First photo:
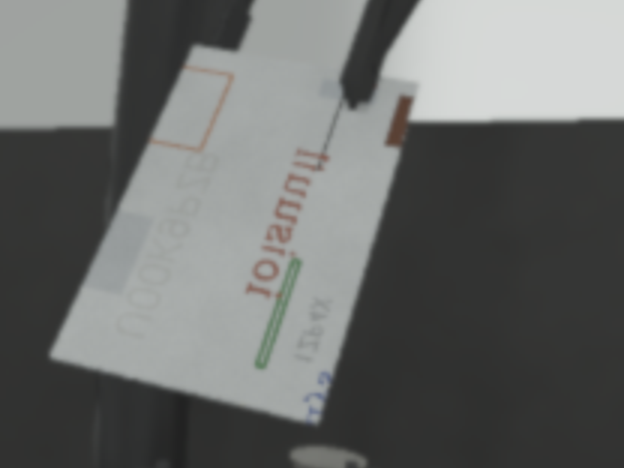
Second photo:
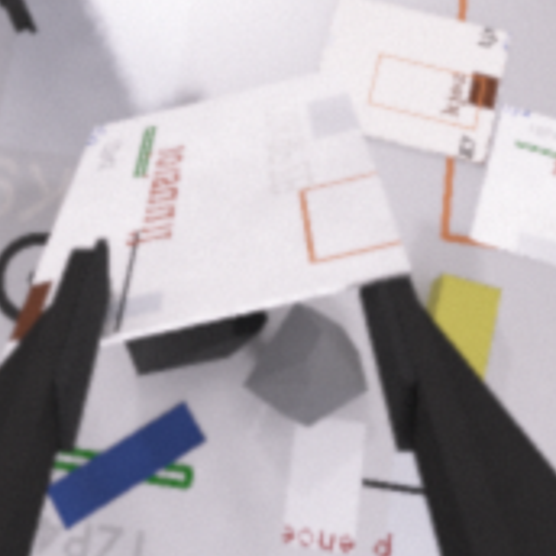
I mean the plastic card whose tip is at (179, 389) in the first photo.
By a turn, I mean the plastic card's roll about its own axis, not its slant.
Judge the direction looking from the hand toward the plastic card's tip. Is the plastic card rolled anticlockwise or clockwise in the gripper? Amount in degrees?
anticlockwise, 14.7 deg

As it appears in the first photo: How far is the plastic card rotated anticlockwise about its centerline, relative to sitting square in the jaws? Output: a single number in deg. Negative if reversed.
-14.7

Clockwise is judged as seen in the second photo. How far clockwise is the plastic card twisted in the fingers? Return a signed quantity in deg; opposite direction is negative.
-14.7

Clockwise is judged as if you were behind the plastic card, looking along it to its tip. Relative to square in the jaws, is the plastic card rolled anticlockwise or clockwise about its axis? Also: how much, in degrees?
anticlockwise, 14.7 deg
